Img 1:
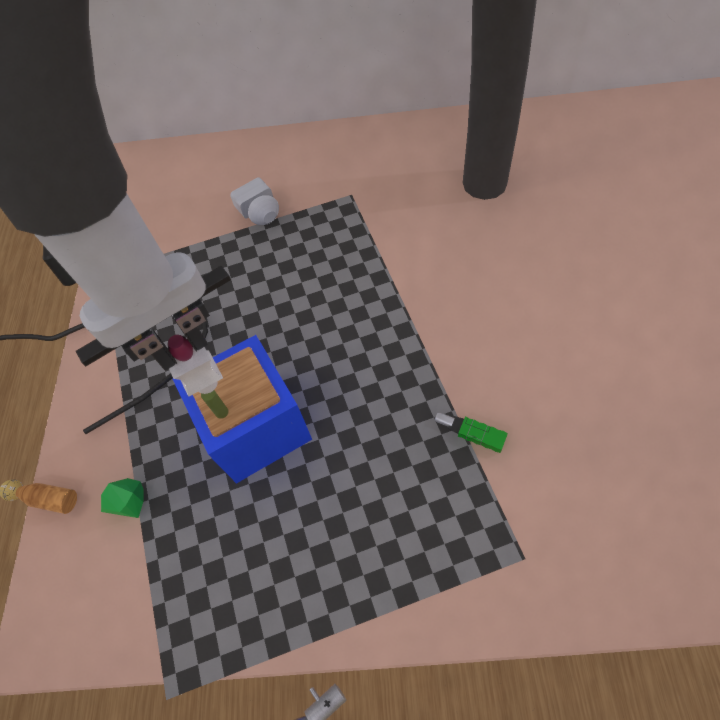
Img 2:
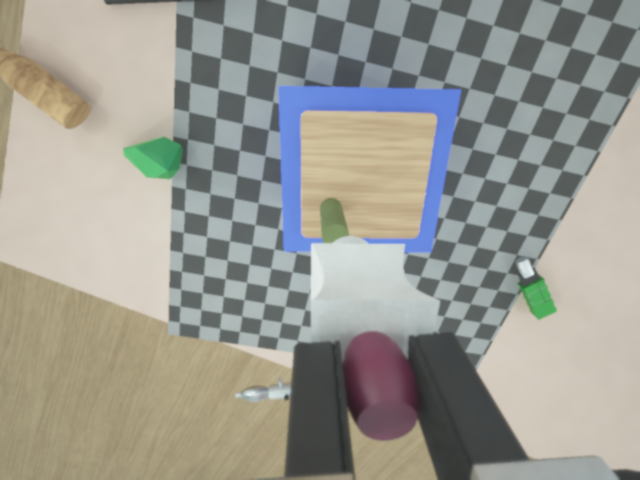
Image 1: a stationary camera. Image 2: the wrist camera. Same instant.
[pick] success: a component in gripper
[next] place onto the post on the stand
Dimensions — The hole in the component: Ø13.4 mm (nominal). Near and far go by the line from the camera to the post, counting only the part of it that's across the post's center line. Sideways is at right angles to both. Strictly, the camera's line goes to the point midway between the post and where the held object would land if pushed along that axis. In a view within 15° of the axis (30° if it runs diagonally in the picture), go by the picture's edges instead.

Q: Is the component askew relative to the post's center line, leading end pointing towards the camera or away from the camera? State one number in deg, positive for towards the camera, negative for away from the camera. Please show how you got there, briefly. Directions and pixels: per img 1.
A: Leading end at (206, 383)
50 mm back along its center line: (185, 354)
If it were straight, that would be at (185, 354)
The difference has a component of 0.0 px towards the camera
At about 1.1 px/mm, that's 0.0 / 1.1 = 0.0 mm
Its rear end leans asin(0.0 / 50) = 0° that way
Final answer: 0
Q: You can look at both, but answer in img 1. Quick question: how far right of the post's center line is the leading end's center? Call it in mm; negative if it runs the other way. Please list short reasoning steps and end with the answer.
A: Leading end at (206, 383), post at (208, 394)
Gap along the axis ≈ 16.8 mm
Pushed straight on, it lands at (213, 392)
Its miss has a component of 5.0 px right
Scale that way ≈ 1.21 px/mm
Offset = 5.0 / 1.21 = 4.1 mm
Final answer: 4.1
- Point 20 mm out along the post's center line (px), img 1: (200, 383)
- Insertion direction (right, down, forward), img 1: [0.08, 0.48, 0.88]
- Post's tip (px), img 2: (335, 237)
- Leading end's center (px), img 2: (349, 257)
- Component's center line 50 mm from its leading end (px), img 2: (370, 350)
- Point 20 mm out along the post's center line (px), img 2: (339, 258)
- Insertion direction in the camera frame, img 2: [-0.02, -0.41, 0.91]
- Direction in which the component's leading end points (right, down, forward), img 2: [-0.02, -0.41, 0.91]
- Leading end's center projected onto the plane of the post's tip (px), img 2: (345, 239)
